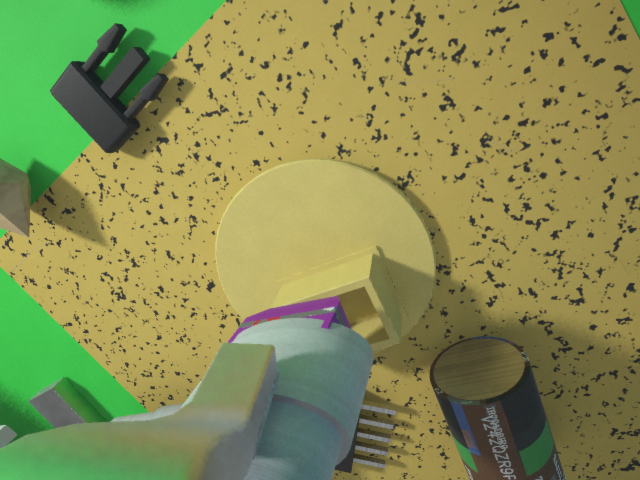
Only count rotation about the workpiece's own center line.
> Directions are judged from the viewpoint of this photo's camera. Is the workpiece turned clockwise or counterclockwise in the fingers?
Counterclockwise
